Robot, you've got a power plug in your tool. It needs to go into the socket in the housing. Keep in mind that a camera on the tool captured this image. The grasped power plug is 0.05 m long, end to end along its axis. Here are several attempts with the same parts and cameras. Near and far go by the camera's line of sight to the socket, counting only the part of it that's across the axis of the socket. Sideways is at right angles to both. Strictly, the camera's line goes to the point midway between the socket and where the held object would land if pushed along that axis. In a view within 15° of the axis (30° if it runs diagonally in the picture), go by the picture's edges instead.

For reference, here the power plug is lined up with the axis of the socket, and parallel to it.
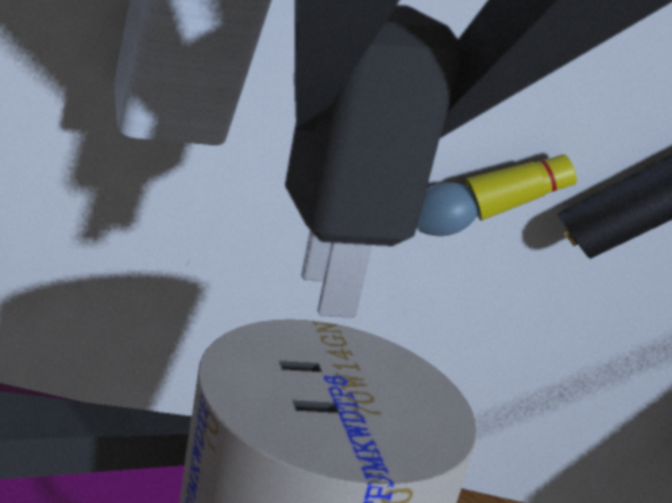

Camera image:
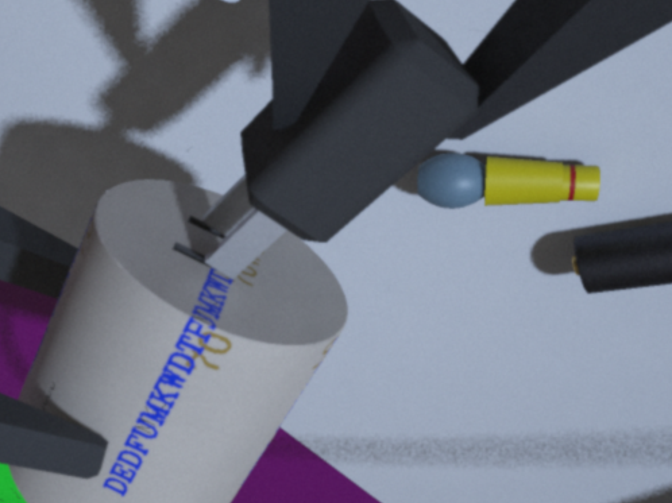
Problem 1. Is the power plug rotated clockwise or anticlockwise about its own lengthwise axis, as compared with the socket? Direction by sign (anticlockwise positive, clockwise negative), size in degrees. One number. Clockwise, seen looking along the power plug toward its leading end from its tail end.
17
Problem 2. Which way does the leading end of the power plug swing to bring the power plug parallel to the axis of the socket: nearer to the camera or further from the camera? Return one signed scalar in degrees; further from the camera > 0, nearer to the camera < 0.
0
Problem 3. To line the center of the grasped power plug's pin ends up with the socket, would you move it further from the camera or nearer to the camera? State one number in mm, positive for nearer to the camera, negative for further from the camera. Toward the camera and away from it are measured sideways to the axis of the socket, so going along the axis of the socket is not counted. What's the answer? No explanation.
-3
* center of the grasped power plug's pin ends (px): (215, 248)
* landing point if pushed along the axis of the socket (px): (212, 254)

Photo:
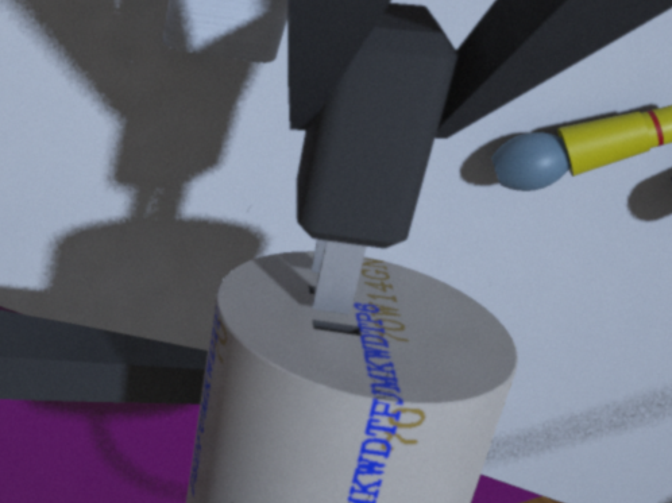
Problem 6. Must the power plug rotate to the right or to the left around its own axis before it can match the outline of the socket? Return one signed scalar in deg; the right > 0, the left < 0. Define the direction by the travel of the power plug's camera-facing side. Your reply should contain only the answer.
1
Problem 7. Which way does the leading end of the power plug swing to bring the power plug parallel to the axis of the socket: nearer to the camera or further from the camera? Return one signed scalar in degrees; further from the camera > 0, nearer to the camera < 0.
-4
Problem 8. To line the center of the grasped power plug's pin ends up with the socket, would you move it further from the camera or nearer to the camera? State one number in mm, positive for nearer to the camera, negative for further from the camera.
3
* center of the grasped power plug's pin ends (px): (329, 291)
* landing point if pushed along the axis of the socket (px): (327, 299)

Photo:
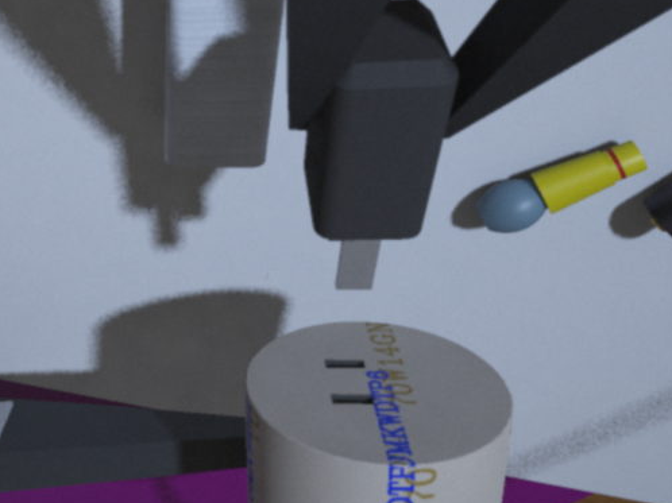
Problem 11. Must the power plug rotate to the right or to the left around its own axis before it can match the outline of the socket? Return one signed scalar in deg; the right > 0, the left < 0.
-2
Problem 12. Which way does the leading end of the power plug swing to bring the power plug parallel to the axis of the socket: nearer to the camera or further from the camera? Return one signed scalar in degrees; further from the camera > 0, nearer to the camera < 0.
-20
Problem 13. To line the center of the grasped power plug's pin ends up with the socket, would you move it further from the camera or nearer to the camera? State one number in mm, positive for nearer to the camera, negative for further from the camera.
-2
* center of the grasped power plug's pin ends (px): (348, 263)
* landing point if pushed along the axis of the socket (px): (344, 384)
